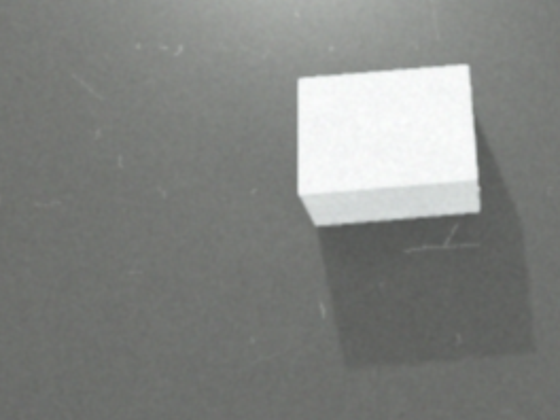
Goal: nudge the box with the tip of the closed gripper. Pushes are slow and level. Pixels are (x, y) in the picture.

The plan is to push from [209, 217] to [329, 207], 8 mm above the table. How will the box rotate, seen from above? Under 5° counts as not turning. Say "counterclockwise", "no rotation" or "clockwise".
counterclockwise
